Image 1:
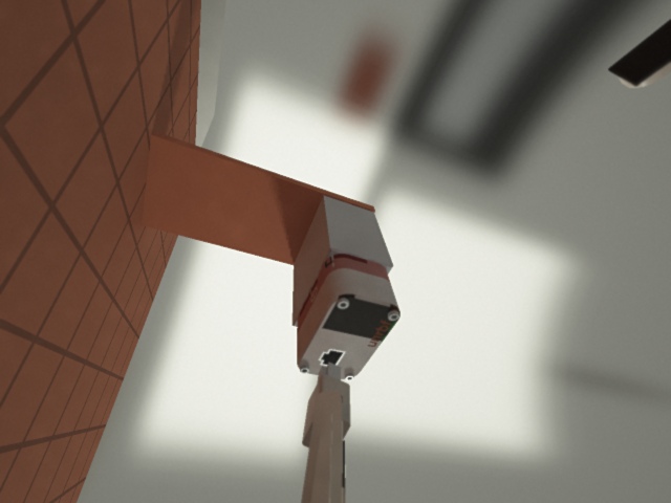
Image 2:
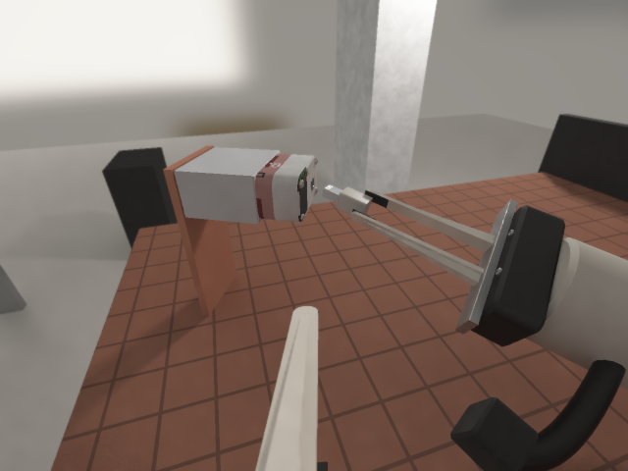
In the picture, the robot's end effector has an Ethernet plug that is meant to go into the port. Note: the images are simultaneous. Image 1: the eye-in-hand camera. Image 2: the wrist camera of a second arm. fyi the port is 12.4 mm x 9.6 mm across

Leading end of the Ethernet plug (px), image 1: [330, 373]
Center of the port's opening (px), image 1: [332, 358]
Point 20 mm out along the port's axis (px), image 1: [335, 392]
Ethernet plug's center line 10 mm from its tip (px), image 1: [329, 386]
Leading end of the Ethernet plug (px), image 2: [325, 189]
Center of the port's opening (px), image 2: [312, 183]
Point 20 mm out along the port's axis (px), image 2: [335, 185]
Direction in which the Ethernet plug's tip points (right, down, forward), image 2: [-0.86, -0.44, 0.28]
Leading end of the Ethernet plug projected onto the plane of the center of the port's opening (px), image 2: [311, 188]
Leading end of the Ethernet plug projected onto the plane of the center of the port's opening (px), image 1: [328, 353]

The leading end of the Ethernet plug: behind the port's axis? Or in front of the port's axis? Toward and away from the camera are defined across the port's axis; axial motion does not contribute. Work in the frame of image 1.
In front

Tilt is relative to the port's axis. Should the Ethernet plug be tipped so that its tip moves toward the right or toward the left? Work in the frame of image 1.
Its tip should move toward the left.

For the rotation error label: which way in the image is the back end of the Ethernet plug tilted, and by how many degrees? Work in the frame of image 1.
Left, 5.4°

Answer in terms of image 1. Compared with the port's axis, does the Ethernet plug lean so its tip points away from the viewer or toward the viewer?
Away

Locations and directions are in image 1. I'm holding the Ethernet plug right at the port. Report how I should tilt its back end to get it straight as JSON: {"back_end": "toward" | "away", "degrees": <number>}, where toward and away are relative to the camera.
{"back_end": "away", "degrees": 20.9}
